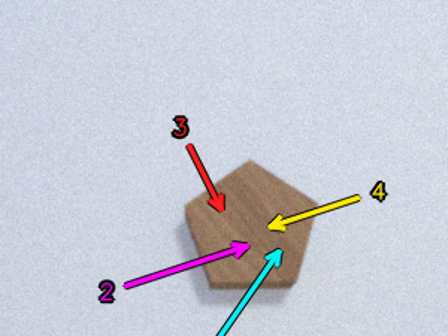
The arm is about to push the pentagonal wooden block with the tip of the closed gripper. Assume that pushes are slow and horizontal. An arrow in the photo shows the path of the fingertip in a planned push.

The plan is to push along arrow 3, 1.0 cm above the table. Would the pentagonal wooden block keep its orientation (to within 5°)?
No
